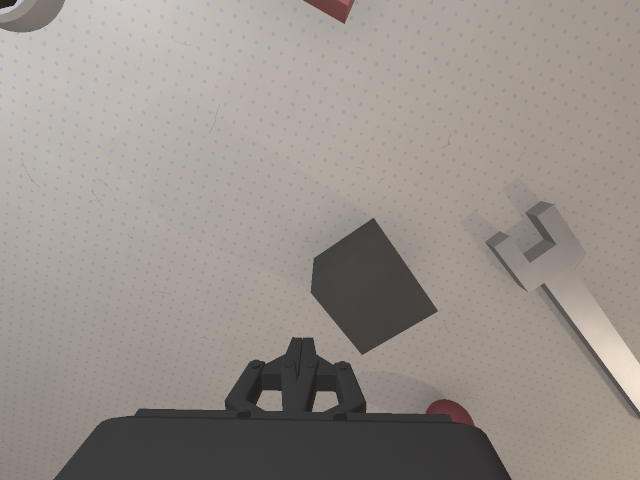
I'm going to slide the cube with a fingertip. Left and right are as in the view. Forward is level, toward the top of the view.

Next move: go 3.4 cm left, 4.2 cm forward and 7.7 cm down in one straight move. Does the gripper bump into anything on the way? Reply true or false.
false
